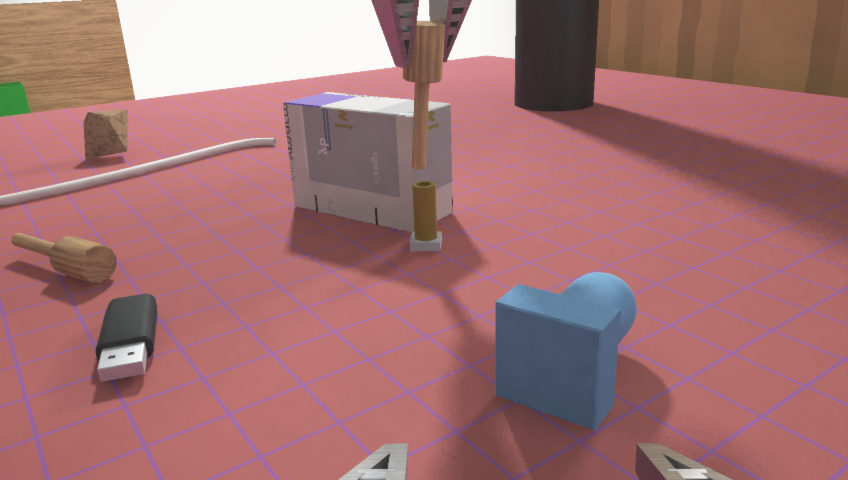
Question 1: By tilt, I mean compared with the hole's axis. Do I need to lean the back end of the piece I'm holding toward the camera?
No.
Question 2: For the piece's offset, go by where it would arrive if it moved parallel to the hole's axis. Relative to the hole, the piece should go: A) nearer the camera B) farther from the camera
A
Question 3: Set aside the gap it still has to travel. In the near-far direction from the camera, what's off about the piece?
It's too far from the camera.
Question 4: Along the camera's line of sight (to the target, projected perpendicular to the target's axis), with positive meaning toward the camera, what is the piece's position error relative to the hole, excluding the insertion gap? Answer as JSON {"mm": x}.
{"mm": -2.4}
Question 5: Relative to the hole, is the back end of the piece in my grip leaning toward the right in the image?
Yes
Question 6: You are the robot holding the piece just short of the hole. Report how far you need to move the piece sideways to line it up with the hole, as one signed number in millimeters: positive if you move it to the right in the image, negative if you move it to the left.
+1.9 mm
